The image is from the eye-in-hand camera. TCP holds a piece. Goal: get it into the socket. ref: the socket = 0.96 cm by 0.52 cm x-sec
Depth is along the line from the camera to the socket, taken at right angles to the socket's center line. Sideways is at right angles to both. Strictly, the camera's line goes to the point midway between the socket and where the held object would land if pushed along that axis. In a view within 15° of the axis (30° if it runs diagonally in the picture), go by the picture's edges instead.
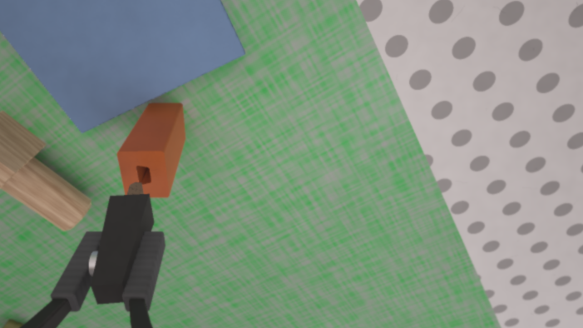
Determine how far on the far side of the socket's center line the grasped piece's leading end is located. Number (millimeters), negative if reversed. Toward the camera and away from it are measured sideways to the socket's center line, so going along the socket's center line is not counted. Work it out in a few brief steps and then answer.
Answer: Tip at [139, 186], socket at [144, 175]
Gap along the axis ≈ 7.2 mm
Pushed straight in, it lands at [143, 176]
Its miss has a component of 0.5 px further from the camera
Scale that way ≈ 1.93 px/mm
Offset = 0.5 / 1.93 = 0.3 mm
So: 0.3
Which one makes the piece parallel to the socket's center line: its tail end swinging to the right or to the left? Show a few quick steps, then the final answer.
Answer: Tip at [139, 186]
30 mm back along its center line: [121, 250]
If it were straight, that would be at [112, 246]
The difference has a component of 9.4 px to the right
At about 3.27 px/mm, that's 9.4 / 3.27 = 2.9 mm
Its tail end leans asin(2.9 / 30) = 6° that way, so its tip points to the left
So: left
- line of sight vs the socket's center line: 39 degrees
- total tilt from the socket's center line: 6 degrees
